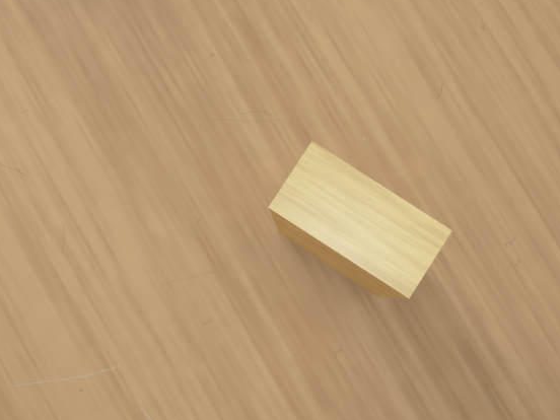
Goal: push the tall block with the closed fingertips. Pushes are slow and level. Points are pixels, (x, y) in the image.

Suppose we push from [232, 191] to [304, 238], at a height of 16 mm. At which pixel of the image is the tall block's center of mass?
[350, 232]

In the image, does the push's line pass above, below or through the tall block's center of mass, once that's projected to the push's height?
Below it

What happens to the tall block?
It slides, and turns counterclockwise by about 15° (seen from above).
